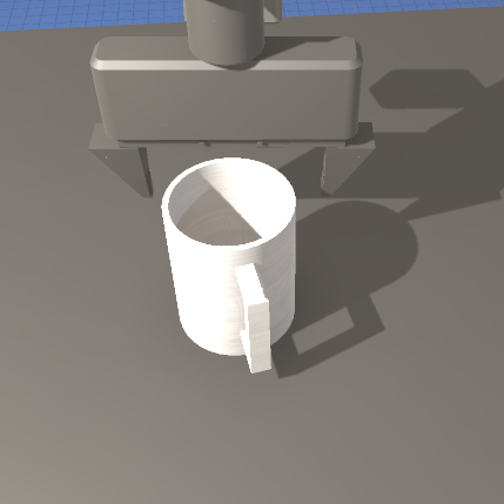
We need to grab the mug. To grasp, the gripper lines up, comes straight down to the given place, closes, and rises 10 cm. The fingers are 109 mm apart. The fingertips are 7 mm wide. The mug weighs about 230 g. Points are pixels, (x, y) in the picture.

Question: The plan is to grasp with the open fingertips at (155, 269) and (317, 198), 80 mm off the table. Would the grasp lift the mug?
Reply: Yes
